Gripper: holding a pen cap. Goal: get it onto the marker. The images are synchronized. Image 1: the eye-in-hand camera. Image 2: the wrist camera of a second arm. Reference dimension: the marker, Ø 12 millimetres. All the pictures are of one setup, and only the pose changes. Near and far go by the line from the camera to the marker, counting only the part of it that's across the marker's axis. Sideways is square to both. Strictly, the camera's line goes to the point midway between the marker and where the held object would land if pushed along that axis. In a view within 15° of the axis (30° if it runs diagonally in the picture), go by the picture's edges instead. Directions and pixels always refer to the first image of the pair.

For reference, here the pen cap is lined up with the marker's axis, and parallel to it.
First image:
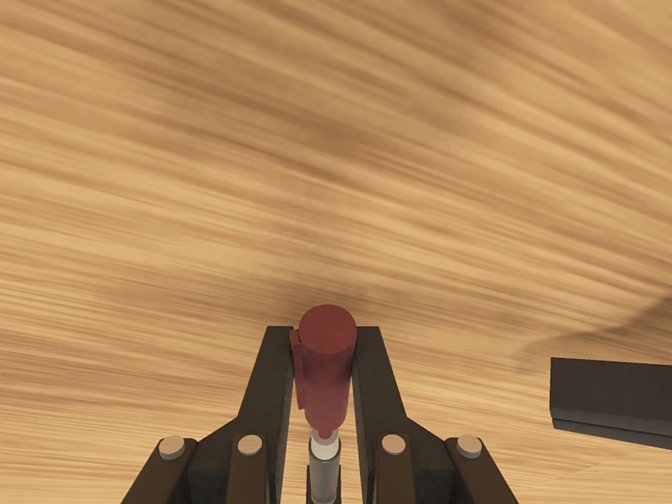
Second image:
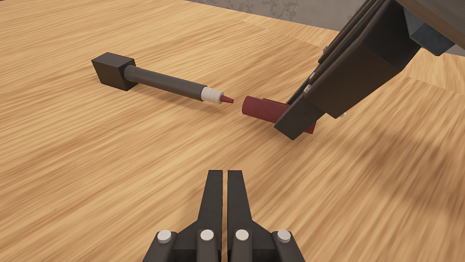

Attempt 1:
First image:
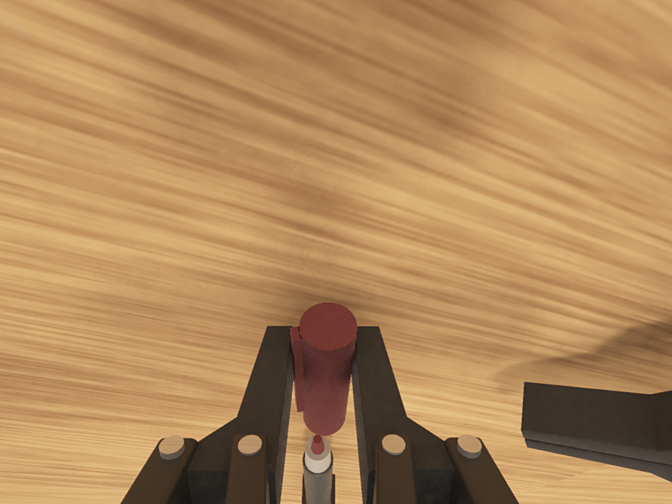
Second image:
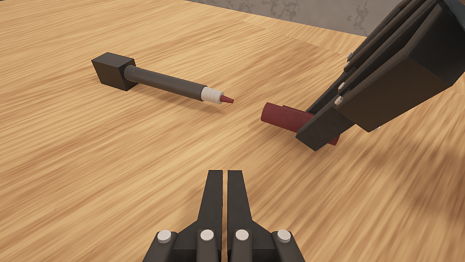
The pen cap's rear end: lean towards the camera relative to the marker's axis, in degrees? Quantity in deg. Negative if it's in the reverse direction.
-2
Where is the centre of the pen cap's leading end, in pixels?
(324, 414)
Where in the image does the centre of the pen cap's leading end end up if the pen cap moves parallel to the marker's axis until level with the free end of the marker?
(323, 440)
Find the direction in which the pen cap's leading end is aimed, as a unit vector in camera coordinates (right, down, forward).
[-0.04, 0.70, 0.71]

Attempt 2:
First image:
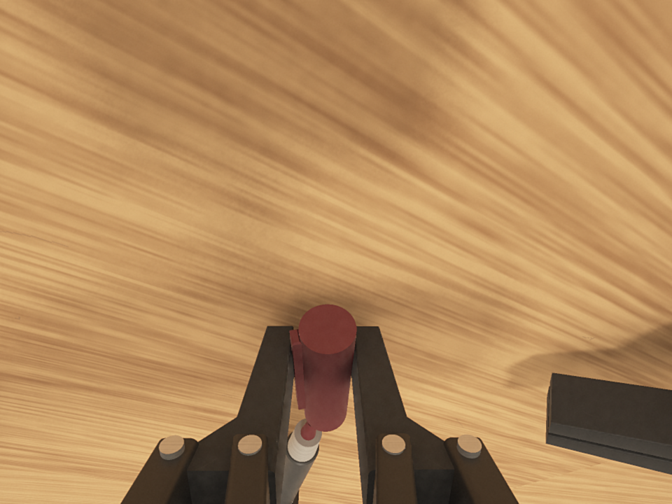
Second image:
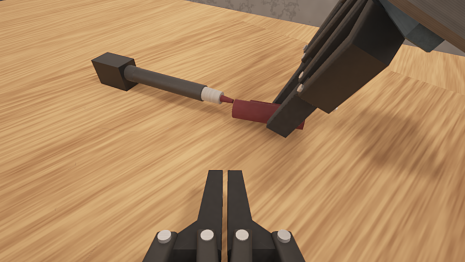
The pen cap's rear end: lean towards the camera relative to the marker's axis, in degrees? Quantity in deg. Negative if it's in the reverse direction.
+4
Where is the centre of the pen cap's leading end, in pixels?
(325, 410)
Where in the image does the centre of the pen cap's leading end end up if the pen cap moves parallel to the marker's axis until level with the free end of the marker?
(324, 413)
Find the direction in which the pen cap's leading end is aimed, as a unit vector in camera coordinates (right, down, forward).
[-0.03, 0.67, 0.74]

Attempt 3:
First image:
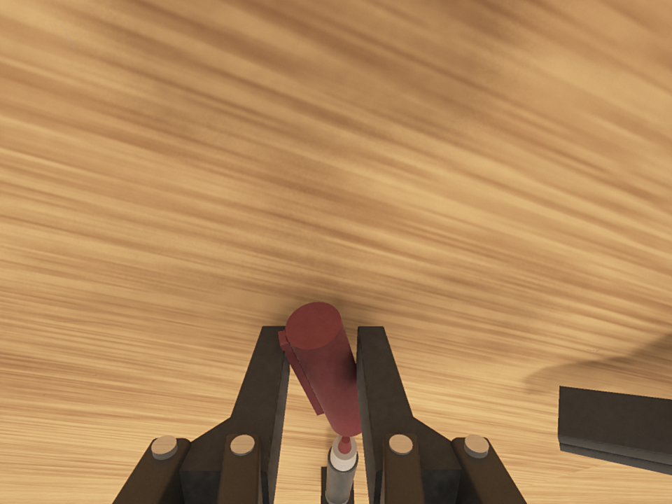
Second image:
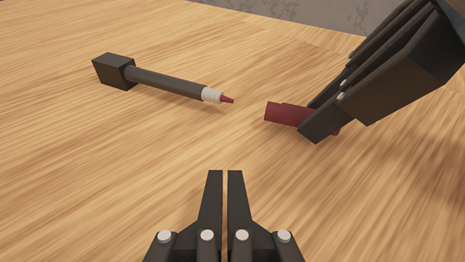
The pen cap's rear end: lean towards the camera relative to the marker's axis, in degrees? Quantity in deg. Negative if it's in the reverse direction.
-3
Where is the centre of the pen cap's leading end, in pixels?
(350, 415)
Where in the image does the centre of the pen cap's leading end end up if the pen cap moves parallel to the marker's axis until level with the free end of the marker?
(346, 439)
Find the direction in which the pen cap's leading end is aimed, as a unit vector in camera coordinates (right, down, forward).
[0.20, 0.70, 0.69]

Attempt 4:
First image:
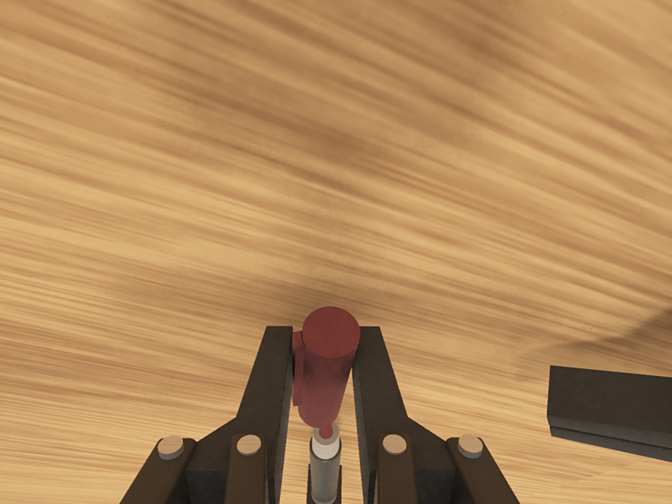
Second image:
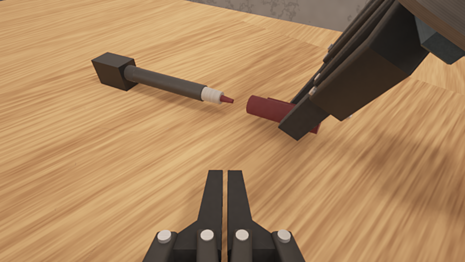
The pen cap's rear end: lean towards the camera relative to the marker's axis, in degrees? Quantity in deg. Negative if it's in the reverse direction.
+2
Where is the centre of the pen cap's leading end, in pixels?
(318, 406)
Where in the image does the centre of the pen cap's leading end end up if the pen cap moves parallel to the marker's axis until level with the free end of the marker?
(318, 420)
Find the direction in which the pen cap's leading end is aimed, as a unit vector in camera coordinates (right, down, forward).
[-0.09, 0.64, 0.77]
